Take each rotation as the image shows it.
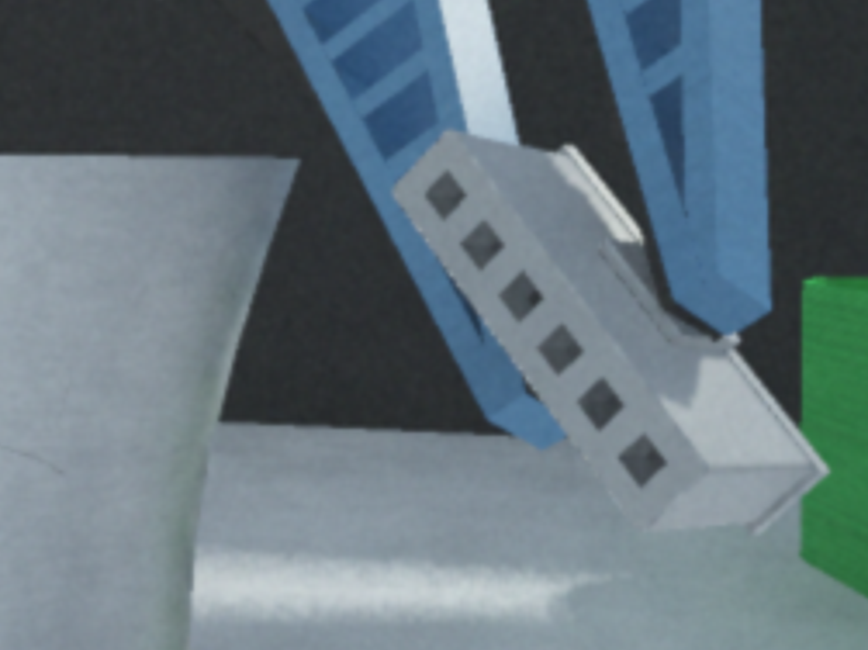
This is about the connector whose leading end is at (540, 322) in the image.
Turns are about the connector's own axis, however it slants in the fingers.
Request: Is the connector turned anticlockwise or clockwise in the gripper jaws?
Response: anticlockwise
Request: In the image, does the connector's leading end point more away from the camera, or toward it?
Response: toward
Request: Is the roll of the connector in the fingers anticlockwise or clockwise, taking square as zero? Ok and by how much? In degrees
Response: 12 deg anticlockwise
